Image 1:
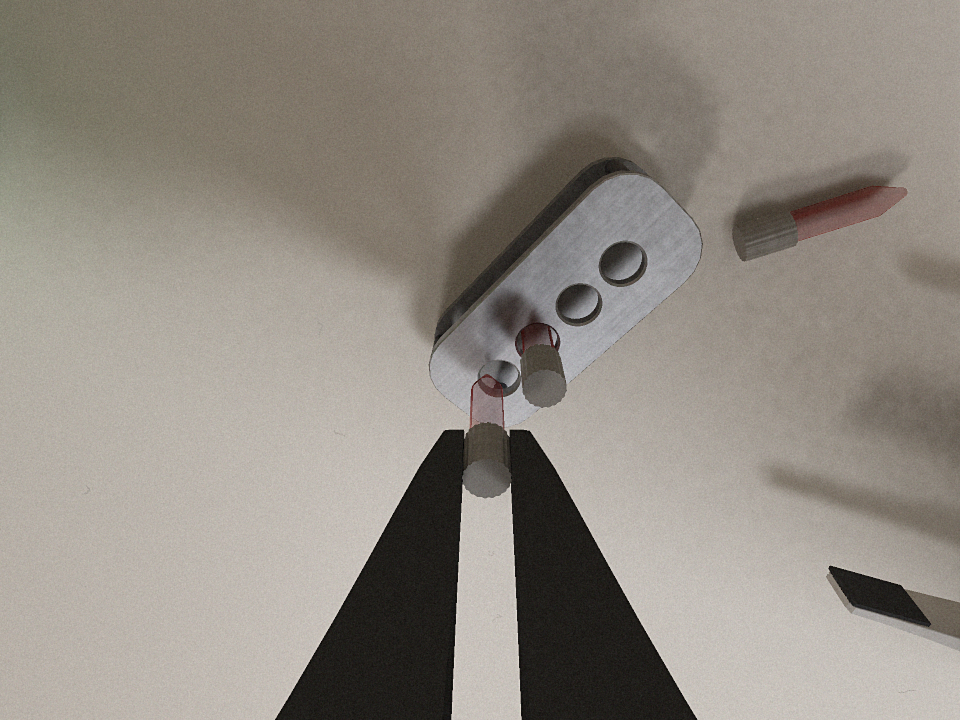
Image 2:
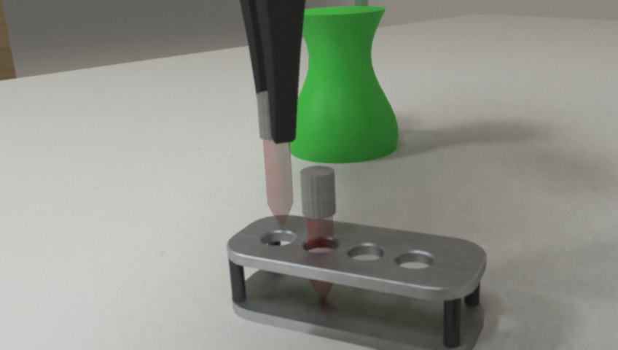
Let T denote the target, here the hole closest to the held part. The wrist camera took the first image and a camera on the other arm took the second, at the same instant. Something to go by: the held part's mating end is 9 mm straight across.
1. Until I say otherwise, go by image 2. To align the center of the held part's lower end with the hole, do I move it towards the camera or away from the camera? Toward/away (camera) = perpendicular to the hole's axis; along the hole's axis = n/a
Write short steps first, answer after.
Image 2: tip at (281, 223), hole at (278, 237)
Image 1: tip at (486, 377), hole at (499, 378)
Let g be the gap along the axis, d the offset away from image 2's camera, and s the offset to the right in image 2
s ≈ 1.6 mm
In image 2 it looks 4.8 mm out along the axis: 0.92 g + 0.4 d = 4.8
In image 1 it looks -3.6 mm across the axis (right is positive): -0.97 d + 0.25 s = -3.6
Solving: g = 3.4 mm, d = 4.1 mm
=> Towards
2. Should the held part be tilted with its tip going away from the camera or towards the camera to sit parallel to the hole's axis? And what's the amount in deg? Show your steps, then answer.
Tip at (281, 223)
20 mm back along its center line: (278, 170)
If it were straight, that would be at (278, 169)
The difference has a component of 0.1 px towards the camera
At about 0.89 px/mm, that's 0.1 / 0.89 = 0.1 mm
Its back end leans asin(0.1 / 20) = 0° that way
=> 0°
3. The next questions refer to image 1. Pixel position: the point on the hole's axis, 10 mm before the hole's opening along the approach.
(499, 396)
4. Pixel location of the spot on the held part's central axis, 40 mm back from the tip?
(486, 461)
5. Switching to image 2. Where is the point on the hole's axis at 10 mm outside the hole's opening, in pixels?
(276, 210)
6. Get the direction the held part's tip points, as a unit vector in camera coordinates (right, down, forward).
[0.04, 0.95, 0.32]
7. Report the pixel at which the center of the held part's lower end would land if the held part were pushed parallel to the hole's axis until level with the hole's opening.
(282, 232)
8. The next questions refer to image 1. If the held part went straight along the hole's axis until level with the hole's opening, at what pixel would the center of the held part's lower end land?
(487, 371)
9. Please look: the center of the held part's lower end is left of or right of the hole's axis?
Left
